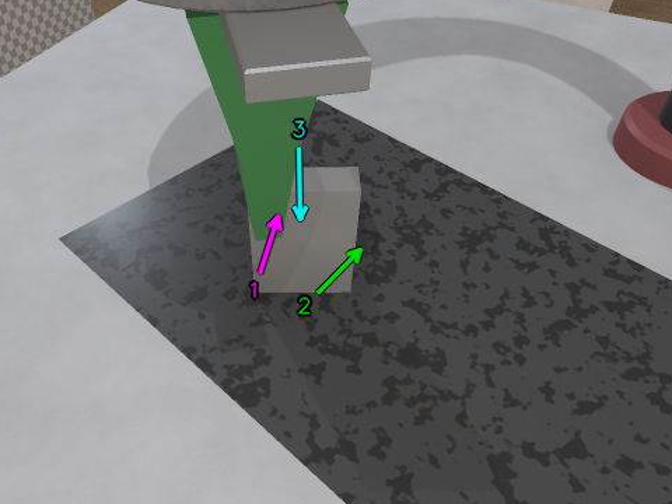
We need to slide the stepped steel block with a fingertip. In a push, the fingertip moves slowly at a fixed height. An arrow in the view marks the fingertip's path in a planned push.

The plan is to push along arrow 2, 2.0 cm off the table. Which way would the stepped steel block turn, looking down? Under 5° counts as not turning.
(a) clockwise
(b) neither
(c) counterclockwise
c
